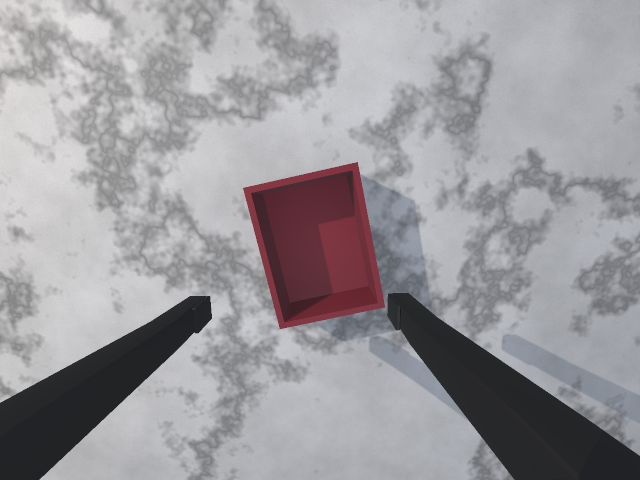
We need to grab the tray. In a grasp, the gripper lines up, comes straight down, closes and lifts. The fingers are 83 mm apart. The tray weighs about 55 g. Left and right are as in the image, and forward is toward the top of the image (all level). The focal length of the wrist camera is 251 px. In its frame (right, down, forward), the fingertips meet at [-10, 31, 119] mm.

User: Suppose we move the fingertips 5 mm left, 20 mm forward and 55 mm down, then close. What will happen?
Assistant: A finger hits the tray on the way in.
